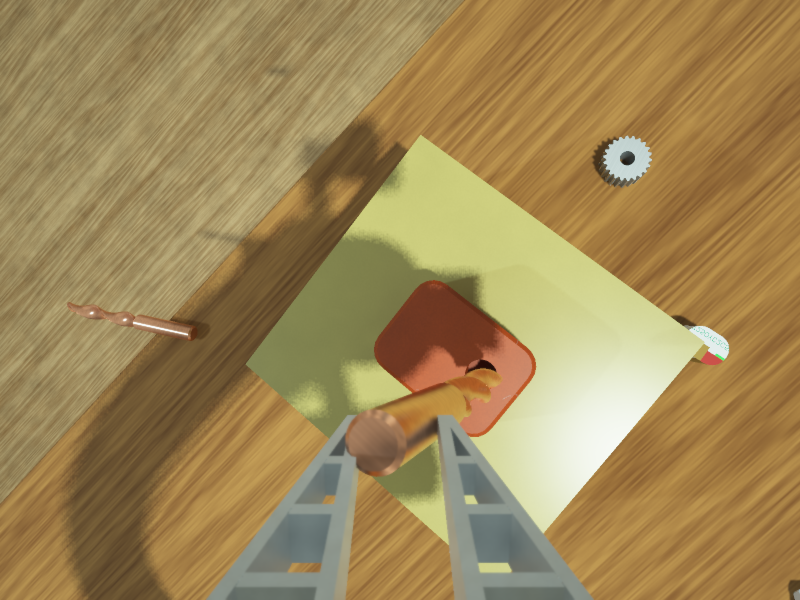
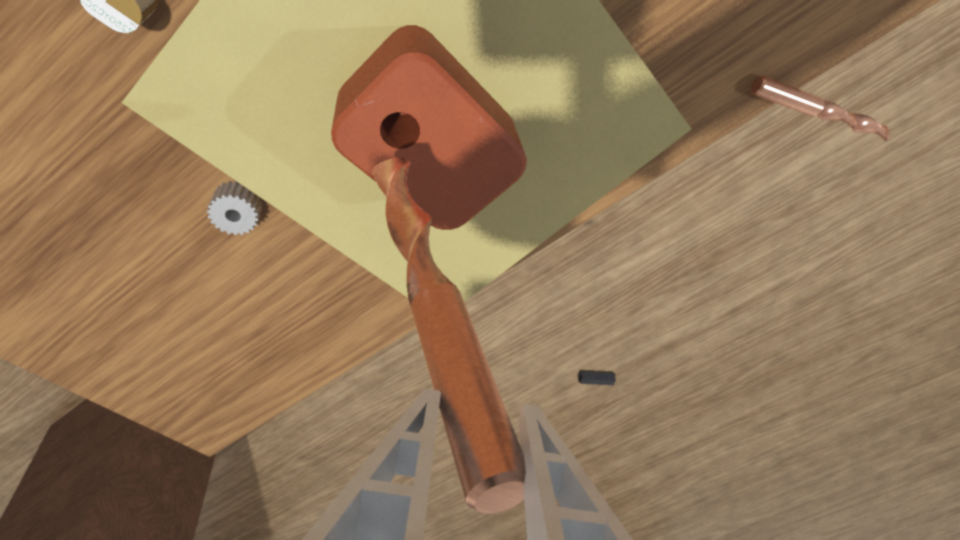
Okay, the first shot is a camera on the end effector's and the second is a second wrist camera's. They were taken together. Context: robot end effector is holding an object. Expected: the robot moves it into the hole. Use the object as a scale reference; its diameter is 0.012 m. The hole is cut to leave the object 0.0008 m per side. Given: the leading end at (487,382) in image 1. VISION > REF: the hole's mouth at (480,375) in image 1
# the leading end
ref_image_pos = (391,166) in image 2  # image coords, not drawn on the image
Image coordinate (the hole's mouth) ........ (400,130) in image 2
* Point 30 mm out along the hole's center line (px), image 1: (478,383)
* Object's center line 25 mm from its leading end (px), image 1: (473,389)
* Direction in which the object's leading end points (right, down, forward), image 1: [0.34, 0.05, 0.94]
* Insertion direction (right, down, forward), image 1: [0.18, 0.05, 0.98]
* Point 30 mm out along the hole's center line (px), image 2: (401,175)
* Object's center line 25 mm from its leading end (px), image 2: (406,212)
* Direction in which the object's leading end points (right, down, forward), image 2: [-0.28, -0.63, 0.72]
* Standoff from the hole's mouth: 25.4 mm
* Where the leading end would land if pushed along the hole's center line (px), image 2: (390,130)
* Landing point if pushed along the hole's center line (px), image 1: (488,375)
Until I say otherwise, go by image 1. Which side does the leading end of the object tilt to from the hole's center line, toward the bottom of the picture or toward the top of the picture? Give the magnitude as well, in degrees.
0 degrees
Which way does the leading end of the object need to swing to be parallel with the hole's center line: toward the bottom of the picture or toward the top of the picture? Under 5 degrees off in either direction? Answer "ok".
ok
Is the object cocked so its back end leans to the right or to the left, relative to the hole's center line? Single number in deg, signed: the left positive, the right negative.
+10
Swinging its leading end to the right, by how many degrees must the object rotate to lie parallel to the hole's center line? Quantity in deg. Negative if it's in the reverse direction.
-10
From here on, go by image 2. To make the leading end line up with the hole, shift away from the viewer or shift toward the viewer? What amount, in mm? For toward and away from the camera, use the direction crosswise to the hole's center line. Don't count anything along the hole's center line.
0.3 mm away
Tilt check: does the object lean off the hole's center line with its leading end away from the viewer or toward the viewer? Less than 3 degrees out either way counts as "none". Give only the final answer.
none
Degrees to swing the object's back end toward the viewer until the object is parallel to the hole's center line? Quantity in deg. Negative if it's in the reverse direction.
+1
